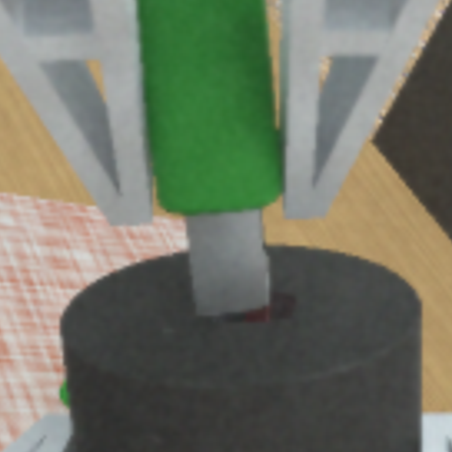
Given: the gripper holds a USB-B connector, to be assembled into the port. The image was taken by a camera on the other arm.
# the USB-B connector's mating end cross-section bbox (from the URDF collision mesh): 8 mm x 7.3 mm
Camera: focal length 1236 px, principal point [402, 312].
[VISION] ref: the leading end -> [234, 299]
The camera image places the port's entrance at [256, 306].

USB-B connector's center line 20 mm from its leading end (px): [213, 114]
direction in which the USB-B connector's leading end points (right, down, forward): [0.05, 0.91, 0.41]
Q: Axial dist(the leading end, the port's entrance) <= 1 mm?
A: yes
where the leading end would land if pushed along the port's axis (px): [235, 305]
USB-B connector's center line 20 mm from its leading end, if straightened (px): [223, 113]
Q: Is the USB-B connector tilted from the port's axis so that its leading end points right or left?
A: right
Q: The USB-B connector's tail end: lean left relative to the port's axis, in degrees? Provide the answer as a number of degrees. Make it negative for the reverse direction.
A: +3
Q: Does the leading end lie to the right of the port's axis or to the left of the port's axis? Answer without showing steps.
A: left
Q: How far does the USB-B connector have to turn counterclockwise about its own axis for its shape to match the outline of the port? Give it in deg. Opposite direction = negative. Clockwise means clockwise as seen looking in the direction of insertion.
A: -5
